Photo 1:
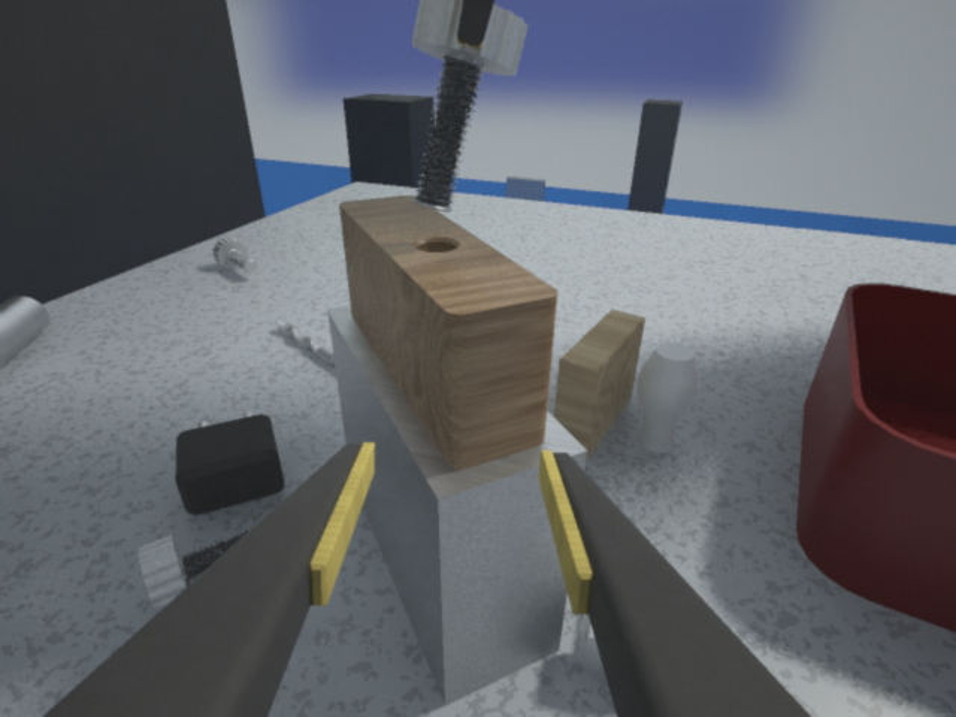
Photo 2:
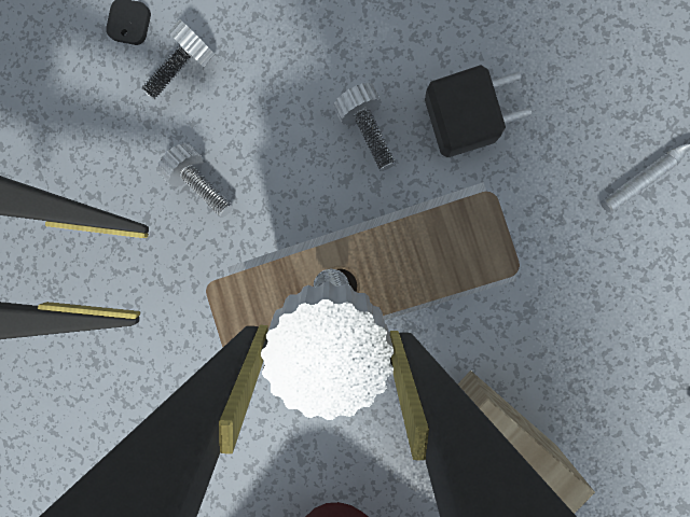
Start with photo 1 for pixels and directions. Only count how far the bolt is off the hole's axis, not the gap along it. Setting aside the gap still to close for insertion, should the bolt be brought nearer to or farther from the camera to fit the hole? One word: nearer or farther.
farther

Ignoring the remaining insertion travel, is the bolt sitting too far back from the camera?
No.

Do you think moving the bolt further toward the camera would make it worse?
Yes

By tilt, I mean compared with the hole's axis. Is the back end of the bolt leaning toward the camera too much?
No

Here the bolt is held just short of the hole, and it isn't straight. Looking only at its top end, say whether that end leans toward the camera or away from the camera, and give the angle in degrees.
Away from the camera, 9°

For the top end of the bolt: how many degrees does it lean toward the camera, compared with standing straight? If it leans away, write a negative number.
-9°

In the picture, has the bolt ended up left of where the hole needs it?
Yes

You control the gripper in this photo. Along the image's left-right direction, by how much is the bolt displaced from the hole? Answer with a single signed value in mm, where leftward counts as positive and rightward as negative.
+0.8 mm

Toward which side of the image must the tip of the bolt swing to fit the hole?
Right

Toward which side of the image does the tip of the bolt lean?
Left

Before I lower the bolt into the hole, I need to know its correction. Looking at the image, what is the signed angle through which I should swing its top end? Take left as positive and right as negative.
15°
